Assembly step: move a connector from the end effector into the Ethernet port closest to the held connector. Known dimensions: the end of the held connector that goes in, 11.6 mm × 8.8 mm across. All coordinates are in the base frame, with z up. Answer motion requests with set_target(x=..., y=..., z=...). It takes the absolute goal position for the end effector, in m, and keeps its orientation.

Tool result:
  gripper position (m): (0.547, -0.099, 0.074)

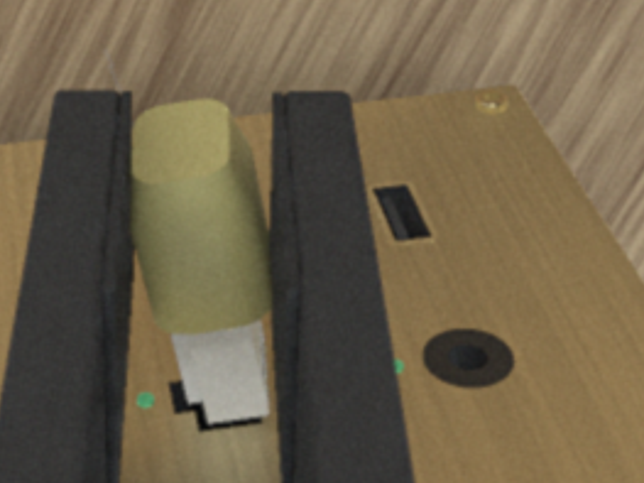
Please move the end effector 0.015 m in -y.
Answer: set_target(x=0.547, y=-0.114, z=0.074)
